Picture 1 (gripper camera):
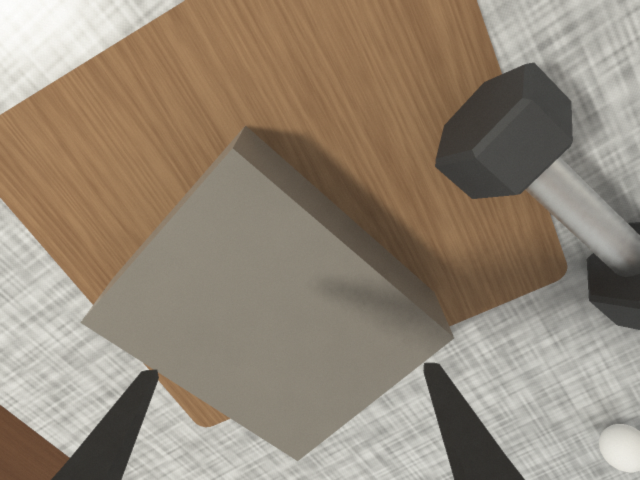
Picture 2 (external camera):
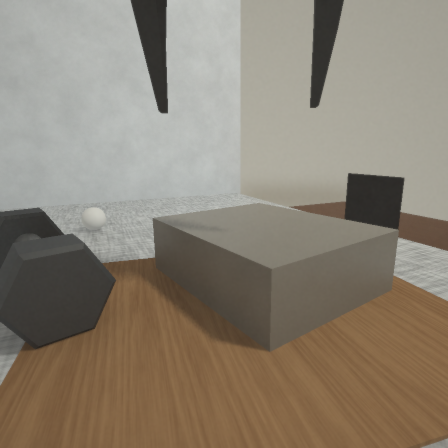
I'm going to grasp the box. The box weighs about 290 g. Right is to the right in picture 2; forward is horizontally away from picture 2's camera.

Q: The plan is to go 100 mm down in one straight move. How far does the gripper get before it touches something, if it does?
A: About 90 mm
